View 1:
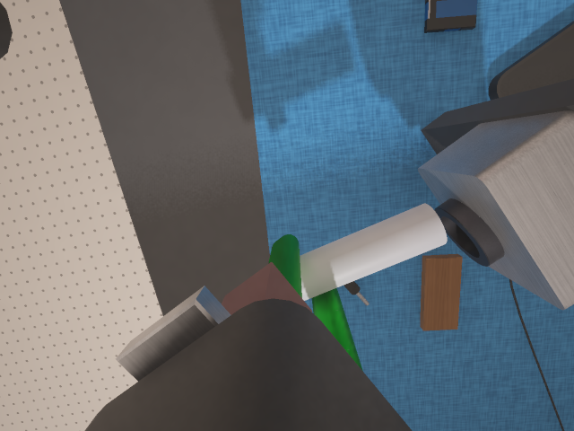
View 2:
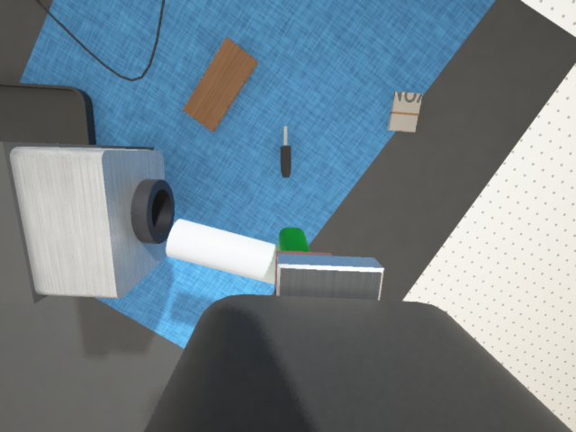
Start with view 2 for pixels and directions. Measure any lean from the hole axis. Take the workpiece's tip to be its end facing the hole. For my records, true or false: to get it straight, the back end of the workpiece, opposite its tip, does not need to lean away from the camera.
True

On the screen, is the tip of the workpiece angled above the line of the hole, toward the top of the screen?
Yes

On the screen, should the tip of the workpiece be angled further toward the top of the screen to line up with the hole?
No

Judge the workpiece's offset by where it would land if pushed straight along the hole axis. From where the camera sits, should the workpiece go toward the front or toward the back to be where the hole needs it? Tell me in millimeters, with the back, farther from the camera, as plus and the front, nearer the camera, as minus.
-2.6 mm

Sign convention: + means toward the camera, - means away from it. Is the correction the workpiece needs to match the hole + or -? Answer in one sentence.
The correction is +.

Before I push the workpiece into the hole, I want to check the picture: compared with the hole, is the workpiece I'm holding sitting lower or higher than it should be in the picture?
lower

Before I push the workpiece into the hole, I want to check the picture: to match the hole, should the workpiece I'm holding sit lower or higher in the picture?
higher

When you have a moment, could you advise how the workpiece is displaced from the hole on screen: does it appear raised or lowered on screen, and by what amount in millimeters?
Lowered, 15.6 mm
